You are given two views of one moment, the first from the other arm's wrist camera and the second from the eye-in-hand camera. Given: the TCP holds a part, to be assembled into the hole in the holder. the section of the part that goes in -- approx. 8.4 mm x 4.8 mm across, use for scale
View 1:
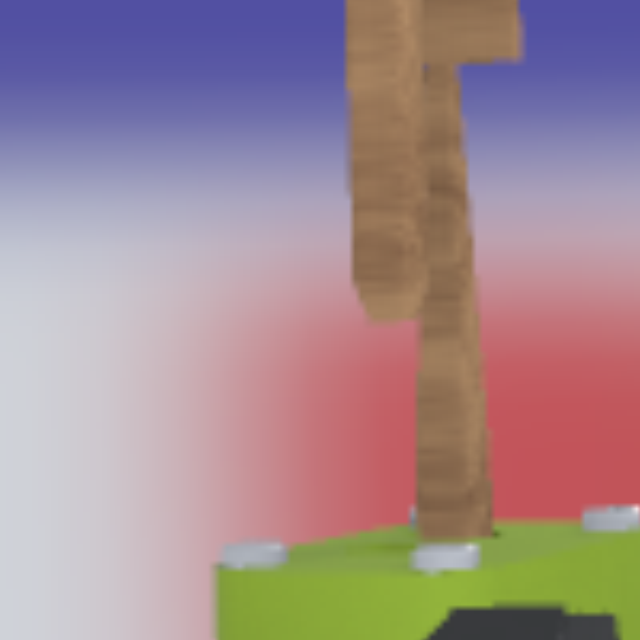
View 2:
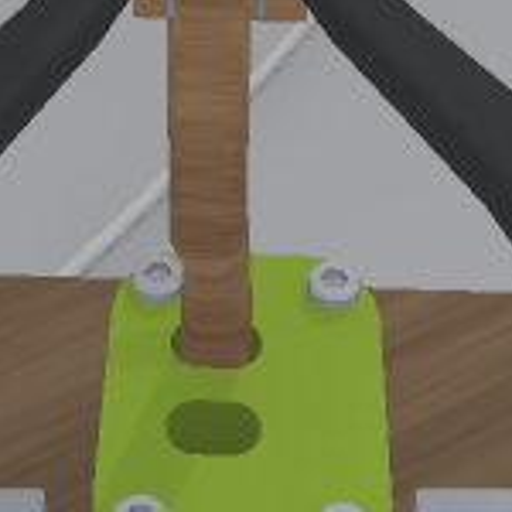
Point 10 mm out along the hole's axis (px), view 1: (390, 452)
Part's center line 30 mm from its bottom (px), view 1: (383, 34)
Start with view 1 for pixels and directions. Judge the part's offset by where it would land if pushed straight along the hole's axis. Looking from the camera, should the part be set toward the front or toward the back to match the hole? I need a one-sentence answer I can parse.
It should be set toward the front.
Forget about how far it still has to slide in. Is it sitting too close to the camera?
No
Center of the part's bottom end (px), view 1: (392, 321)
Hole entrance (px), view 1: (393, 548)
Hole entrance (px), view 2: (213, 427)
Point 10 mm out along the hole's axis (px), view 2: (213, 367)
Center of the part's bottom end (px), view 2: (207, 263)
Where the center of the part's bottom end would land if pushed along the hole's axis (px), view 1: (399, 545)
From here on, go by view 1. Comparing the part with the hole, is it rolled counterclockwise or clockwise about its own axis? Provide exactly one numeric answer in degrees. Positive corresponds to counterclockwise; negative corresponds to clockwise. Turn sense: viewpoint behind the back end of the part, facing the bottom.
-2
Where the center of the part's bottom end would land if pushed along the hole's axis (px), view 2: (205, 407)
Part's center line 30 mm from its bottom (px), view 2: (208, 52)
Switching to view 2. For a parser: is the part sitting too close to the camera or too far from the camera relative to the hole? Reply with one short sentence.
It is too far from the camera.
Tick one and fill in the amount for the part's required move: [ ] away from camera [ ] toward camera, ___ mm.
Toward camera, 3 mm
